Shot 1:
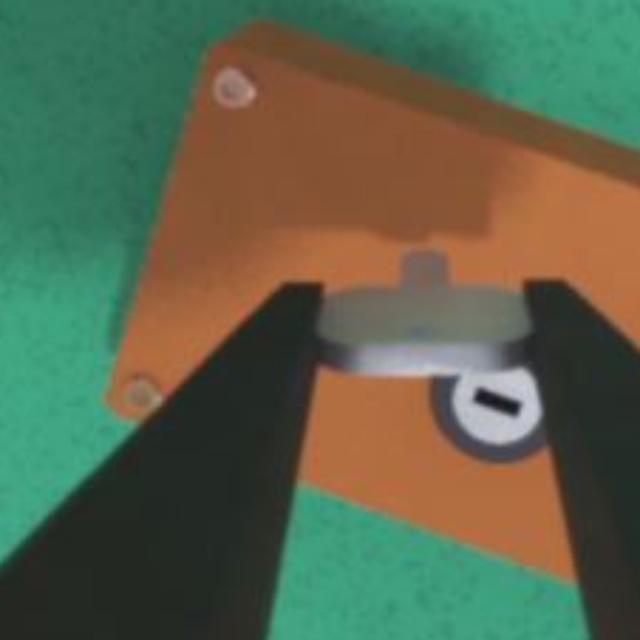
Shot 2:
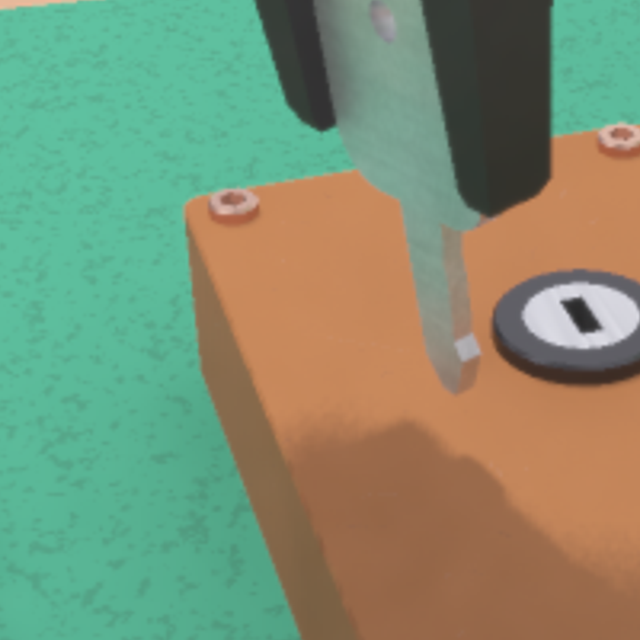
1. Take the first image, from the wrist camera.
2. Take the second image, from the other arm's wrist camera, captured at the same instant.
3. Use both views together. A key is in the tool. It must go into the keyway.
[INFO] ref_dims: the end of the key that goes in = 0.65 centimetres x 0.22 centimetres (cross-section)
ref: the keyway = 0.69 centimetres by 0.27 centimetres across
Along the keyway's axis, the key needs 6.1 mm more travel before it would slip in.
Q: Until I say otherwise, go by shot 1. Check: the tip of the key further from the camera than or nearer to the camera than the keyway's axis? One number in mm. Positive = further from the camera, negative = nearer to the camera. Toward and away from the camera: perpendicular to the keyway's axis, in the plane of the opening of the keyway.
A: -20.4
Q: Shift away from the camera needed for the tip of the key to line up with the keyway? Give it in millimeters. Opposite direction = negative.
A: 20.4
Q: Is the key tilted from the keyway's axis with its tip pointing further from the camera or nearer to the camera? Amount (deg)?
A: further, 5.4°
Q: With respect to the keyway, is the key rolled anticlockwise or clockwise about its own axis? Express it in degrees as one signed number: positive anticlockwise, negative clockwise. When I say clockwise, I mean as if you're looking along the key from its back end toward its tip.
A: 19.2
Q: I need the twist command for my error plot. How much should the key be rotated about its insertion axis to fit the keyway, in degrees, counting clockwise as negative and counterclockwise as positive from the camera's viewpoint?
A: -19.2°
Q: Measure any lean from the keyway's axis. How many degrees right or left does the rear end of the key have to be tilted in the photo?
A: 5.7° left.
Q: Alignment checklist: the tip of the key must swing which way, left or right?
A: right
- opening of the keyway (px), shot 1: (497, 402)
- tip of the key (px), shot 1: (423, 256)
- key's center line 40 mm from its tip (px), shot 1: (424, 348)
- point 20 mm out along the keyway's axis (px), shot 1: (487, 466)
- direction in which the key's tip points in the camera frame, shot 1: [0.01, -0.14, 0.99]
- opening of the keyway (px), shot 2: (581, 315)
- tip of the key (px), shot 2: (459, 387)
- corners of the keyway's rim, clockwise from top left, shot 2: (558, 300), (582, 296), (604, 330), (580, 335)
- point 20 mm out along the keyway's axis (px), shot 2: (585, 151)
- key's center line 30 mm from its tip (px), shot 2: (413, 107)
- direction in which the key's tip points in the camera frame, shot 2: [0.14, 0.82, 0.55]
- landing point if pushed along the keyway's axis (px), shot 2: (460, 437)
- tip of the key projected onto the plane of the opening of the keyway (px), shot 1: (428, 242)
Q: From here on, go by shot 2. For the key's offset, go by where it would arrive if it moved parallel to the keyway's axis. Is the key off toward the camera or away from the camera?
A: toward the camera
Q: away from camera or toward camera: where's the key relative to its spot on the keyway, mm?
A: toward camera, 21.8 mm
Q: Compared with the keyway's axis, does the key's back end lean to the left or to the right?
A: left
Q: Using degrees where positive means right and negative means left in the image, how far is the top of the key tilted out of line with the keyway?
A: -7.3°
